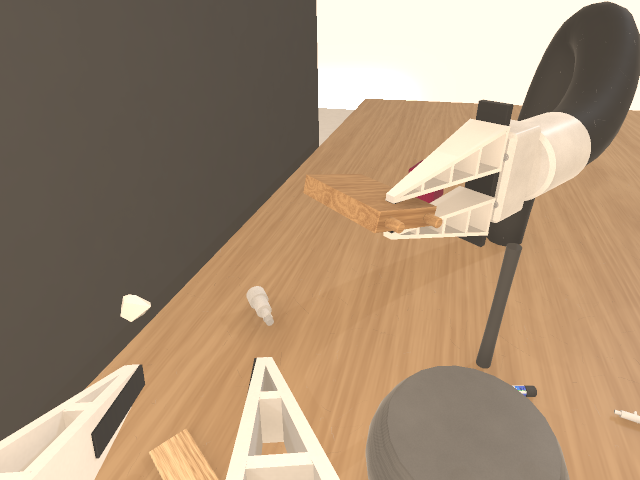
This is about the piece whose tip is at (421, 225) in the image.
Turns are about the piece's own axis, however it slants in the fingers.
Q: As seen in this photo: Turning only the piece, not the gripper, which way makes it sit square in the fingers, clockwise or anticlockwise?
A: anticlockwise
